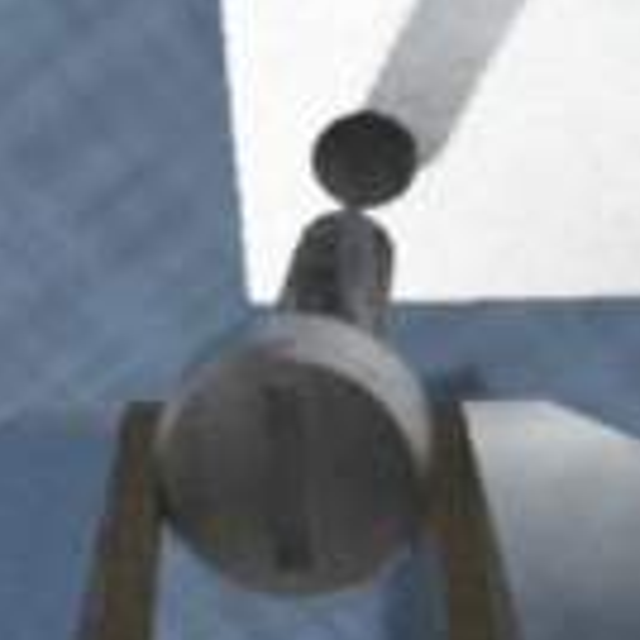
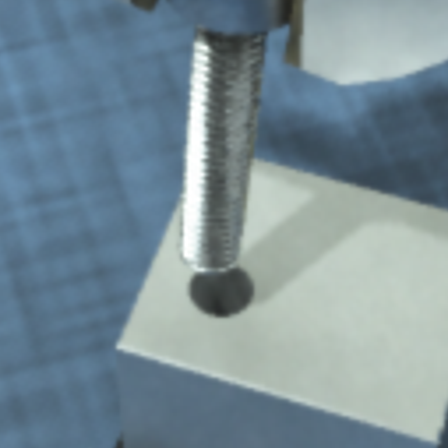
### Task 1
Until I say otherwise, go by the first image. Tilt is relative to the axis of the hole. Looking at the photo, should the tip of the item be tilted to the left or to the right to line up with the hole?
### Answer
To the left.

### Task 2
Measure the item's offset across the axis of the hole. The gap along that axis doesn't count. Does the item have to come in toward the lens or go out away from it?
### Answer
in

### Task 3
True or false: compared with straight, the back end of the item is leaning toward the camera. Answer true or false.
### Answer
true

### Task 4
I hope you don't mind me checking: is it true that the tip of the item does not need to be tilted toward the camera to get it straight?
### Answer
No

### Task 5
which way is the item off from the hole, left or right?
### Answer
left

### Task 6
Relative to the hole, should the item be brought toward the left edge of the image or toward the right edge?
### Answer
It should be brought toward the right edge.

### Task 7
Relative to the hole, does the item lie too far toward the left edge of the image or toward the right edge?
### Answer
It lies too far toward the left edge.
